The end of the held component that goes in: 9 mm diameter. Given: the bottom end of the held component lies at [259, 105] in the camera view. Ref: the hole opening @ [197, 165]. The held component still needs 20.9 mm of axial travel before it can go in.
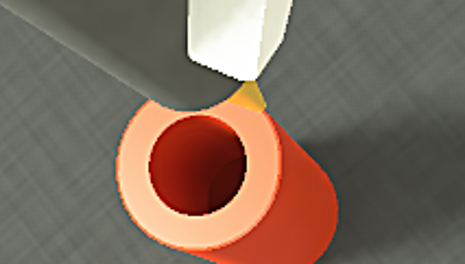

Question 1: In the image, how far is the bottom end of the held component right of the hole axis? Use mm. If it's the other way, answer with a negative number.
14

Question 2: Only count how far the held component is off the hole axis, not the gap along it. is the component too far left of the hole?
no

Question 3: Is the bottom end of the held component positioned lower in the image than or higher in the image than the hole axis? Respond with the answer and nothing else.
higher

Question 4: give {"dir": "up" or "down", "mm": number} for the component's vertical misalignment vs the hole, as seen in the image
{"dir": "up", "mm": 5}
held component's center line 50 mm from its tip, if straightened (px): [175, 20]

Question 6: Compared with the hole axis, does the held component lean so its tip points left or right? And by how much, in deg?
left, 1°
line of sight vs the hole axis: 15°
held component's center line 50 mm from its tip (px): [182, 35]
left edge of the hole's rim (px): [148, 167]
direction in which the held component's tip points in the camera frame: [0.25, -0.08, 0.96]
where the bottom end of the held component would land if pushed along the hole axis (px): [283, 130]

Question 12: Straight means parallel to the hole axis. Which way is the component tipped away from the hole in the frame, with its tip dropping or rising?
rising

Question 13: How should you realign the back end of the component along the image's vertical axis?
Tilt it up
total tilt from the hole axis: 2°
